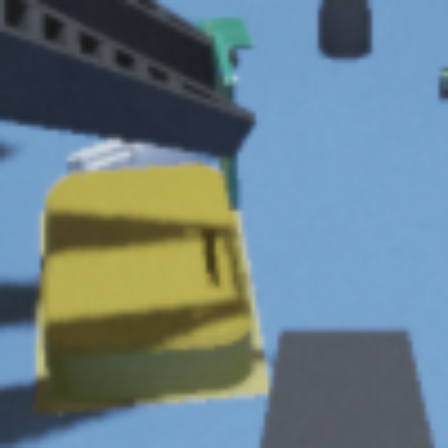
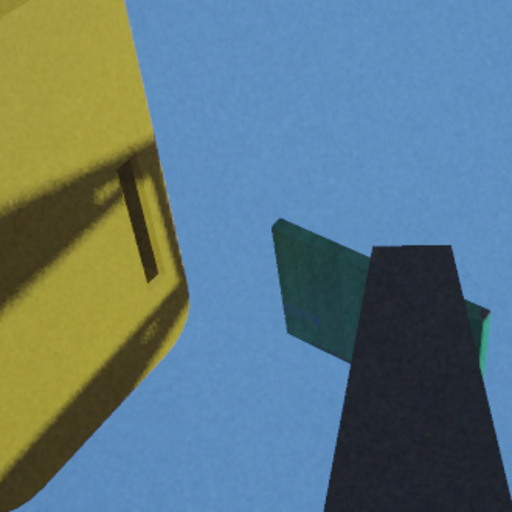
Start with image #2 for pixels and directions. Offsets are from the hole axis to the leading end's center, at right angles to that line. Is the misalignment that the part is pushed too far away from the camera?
Yes
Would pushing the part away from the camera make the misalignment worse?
Yes
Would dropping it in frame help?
Yes
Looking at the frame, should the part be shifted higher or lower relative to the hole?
Lower
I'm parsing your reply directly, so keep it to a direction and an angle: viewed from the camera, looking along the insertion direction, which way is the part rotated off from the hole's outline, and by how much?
counterclockwise 2°
